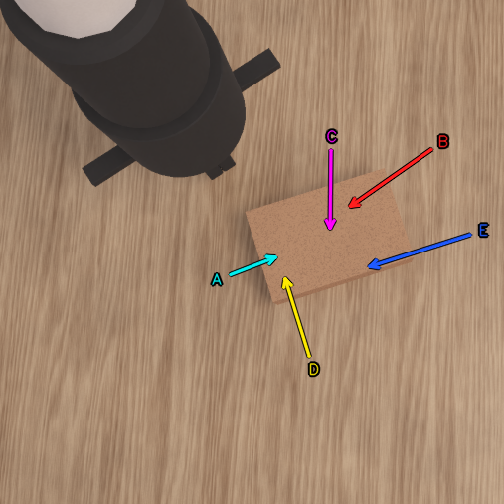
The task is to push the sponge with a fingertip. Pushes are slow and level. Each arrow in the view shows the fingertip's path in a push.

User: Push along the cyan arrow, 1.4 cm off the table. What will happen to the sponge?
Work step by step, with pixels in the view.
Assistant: The push goes from (230, 274) to (275, 257).
In the view, it goes mostly right.
The center of mass is at (330, 237).
The push's line passes through the center of mass.
Pushing right, through the center of mass, slides it with almost no turn.
Answer: It slides along with almost no turn.
